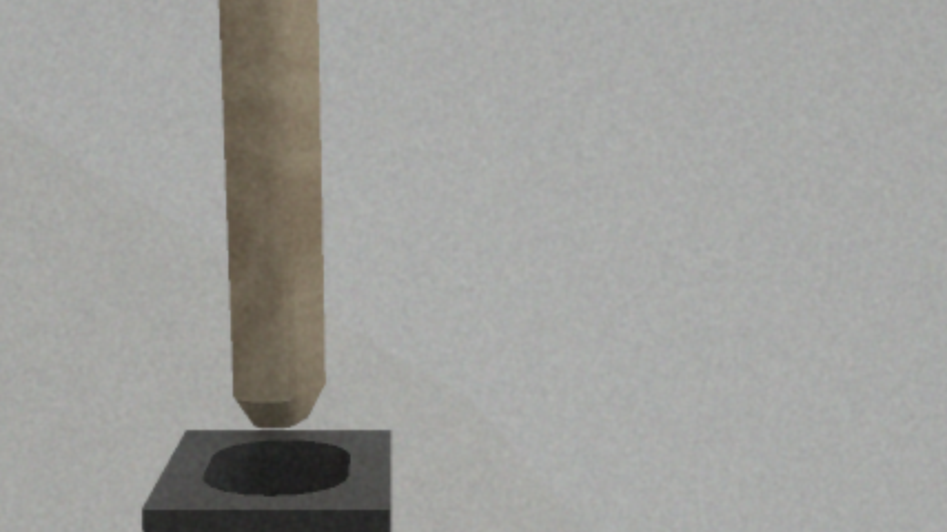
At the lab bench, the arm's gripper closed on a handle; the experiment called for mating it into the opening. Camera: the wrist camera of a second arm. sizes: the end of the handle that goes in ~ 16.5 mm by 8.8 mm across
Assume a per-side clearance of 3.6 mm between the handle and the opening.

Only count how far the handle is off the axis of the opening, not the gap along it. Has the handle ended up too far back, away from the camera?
Yes
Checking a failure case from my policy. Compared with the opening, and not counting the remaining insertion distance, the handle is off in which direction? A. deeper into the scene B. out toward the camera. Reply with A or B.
A
